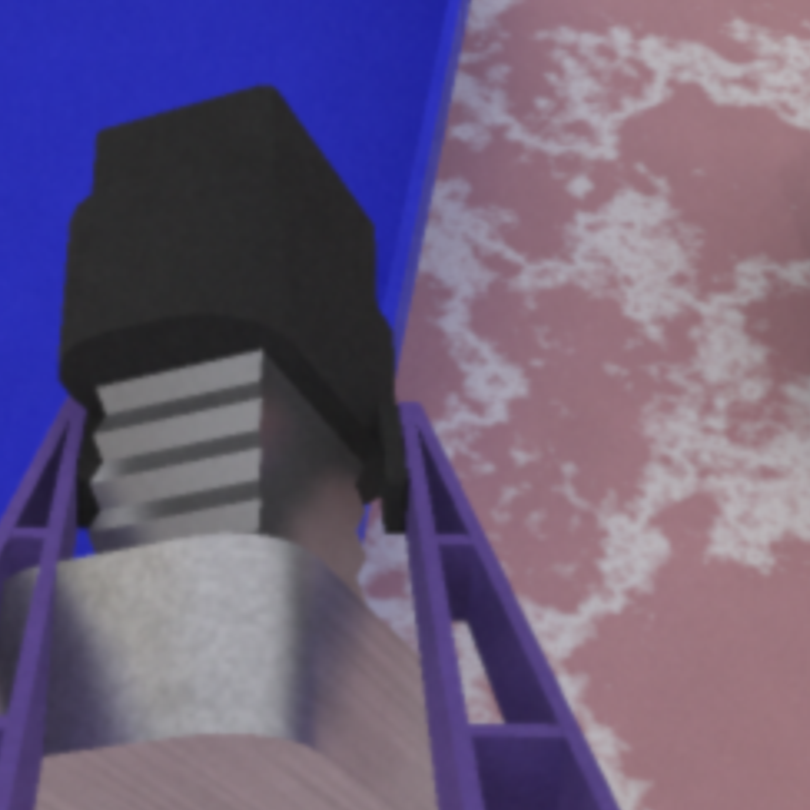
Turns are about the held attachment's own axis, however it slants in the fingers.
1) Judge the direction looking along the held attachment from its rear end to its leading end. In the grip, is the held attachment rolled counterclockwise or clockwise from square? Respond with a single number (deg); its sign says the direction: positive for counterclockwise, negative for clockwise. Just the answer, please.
26
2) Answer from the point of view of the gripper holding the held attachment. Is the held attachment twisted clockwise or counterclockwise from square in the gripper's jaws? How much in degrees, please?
counterclockwise, 26°
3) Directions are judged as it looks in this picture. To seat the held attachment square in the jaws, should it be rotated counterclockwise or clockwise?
clockwise
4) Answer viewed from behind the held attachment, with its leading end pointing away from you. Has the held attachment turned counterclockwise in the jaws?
yes
